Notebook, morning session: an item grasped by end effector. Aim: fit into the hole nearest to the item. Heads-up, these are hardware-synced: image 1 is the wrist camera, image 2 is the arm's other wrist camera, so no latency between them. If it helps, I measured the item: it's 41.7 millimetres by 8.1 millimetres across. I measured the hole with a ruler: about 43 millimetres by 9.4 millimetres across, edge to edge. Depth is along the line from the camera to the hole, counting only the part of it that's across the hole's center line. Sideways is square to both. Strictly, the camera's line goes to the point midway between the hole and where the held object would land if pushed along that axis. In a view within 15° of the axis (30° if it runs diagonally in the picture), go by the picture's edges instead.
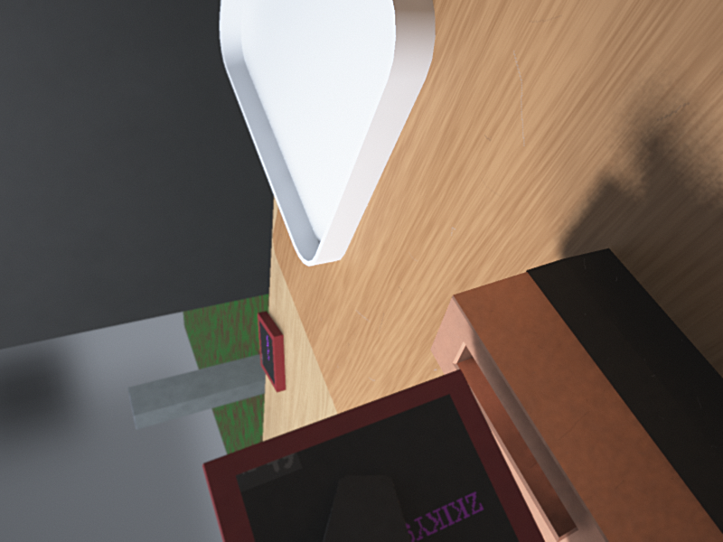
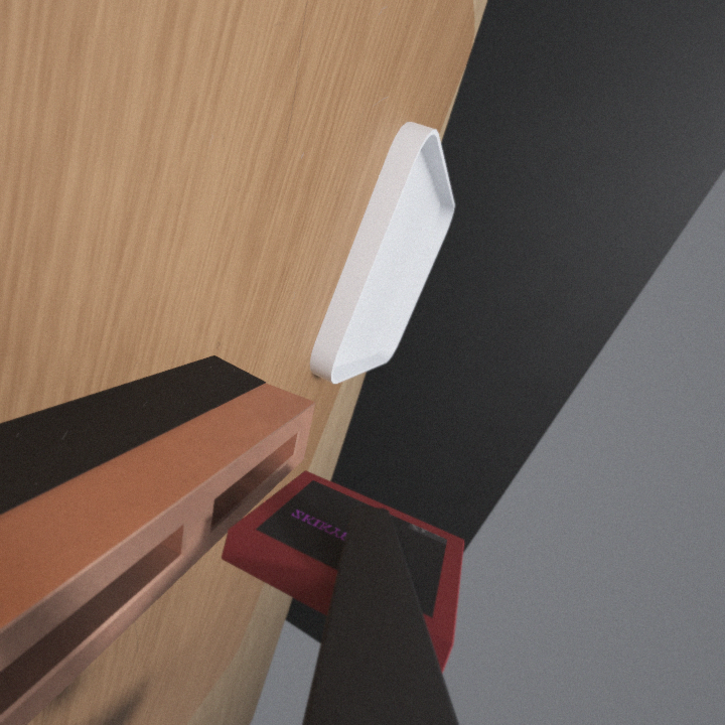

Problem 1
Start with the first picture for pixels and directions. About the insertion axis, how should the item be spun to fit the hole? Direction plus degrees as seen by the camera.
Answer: CCW 10°

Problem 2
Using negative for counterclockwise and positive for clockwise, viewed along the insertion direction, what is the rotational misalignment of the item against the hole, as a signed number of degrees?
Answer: +10°

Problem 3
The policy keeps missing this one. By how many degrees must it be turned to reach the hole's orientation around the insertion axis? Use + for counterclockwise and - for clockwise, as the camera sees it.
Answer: 10°

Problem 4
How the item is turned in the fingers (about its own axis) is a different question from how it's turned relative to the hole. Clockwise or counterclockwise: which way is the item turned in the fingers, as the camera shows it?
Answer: clockwise

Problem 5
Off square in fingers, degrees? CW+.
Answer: +28°

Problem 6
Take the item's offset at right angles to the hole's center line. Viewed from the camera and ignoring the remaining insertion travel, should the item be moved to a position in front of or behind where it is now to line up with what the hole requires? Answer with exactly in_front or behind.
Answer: behind

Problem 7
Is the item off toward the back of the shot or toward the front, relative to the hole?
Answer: Toward the front

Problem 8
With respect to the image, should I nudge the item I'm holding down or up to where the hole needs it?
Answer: up
